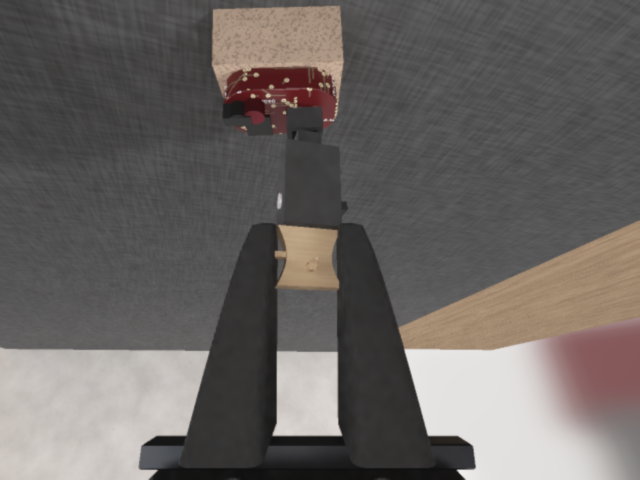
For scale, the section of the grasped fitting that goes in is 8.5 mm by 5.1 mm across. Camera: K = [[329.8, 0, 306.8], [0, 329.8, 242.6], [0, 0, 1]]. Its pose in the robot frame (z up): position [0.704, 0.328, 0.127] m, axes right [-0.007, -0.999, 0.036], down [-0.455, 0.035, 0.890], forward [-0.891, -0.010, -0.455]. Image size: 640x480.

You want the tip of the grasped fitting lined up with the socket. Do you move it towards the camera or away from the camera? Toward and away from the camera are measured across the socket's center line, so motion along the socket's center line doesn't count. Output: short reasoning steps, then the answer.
Leading end at (307, 135), socket at (304, 135)
Gap along the axis ≈ 2.2 mm
Pushed straight in, it lands at (307, 129)
Its miss has a component of 5.6 px towards the camera
Scale that way ≈ 1.67 px/mm
Offset = 5.6 / 1.67 = 3.4 mm
Final answer: Away
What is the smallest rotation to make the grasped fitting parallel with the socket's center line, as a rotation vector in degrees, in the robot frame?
[2, 0, 0]
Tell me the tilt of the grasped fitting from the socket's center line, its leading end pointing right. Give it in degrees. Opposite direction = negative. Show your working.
Leading end at (307, 135)
50 mm back along its center line: (307, 272)
If it were straight, that would be at (313, 272)
The difference has a component of 5.8 px left
At about 3.18 px/mm, that's 5.8 / 3.18 = 1.8 mm
Its tail end leans asin(1.8 / 50) = 2° that way, so its leading end points right
Final answer: 2
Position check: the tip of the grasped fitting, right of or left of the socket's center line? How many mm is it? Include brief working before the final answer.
Leading end at (307, 135), socket at (304, 135)
Gap along the axis ≈ 2.2 mm
Pushed straight in, it lands at (307, 129)
Its miss has a component of 2.8 px right
Scale that way ≈ 2.75 px/mm
Offset = 2.8 / 2.75 = 1.0 mm
Final answer: Right, 1.0 mm
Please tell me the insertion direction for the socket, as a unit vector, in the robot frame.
[0.18, 0.00, -0.98]
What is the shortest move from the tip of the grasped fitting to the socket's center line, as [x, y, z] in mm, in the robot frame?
[-3.3, 0.9, -0.6]
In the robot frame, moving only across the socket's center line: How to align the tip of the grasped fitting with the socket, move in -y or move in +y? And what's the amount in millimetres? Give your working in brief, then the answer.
Move right ≈ -1.0 mm, along [0.02, -1.00, 0.00]
Move away from the camera ≈ 3.3 mm, along [-0.98, -0.02, -0.18]
y: -1.0 × -1.0 + 3.3 × -0.02 = 0.9 mm
Final answer: +y, 0.9 mm
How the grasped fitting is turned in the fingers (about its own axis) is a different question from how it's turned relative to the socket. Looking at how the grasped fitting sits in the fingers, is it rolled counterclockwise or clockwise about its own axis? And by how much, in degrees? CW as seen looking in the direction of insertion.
Clockwise, 15°
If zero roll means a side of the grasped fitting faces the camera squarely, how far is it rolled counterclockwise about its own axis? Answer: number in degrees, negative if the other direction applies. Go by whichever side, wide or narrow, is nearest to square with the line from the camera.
-15
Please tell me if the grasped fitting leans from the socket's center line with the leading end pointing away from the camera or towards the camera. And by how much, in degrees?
0°
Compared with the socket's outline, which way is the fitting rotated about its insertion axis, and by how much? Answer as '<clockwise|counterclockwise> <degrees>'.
clockwise 15
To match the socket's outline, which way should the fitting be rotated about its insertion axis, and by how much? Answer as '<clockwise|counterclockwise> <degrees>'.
counterclockwise 15
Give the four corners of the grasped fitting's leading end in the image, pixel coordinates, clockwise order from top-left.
(298, 129), (320, 132), (316, 140), (295, 137)
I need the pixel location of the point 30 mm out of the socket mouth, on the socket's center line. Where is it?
(308, 211)
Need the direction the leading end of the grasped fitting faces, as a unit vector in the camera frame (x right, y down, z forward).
[0.00, -0.96, 0.28]
